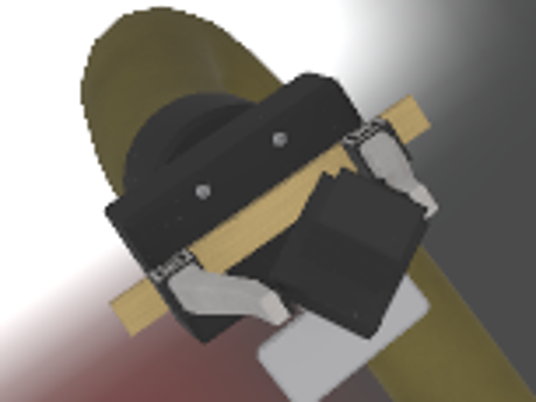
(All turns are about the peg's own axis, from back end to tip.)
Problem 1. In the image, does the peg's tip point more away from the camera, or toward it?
Toward

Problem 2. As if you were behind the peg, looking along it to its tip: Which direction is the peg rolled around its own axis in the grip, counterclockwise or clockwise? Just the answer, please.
Clockwise

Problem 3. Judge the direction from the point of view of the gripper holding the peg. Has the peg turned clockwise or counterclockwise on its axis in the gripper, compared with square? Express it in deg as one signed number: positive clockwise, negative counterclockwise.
28

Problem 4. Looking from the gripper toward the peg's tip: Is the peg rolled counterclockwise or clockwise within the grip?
Clockwise
